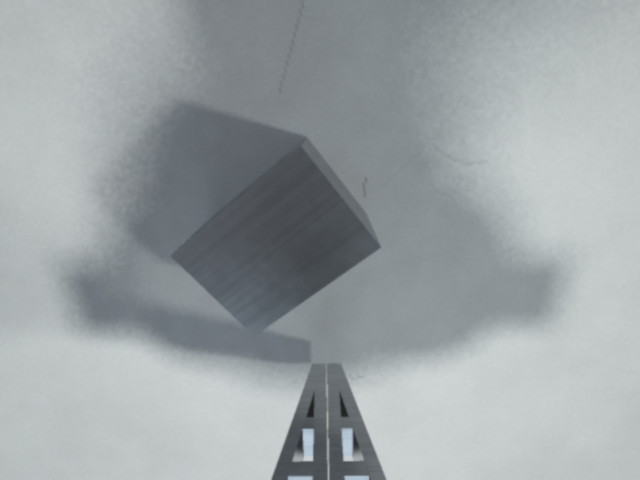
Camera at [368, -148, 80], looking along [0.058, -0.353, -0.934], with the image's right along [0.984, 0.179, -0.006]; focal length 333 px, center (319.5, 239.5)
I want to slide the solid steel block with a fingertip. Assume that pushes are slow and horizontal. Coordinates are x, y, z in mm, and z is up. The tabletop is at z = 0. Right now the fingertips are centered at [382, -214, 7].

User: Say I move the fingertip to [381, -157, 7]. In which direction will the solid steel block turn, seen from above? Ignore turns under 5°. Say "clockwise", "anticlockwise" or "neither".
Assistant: anticlockwise

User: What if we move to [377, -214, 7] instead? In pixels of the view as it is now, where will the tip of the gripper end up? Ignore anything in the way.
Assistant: [310, 372]
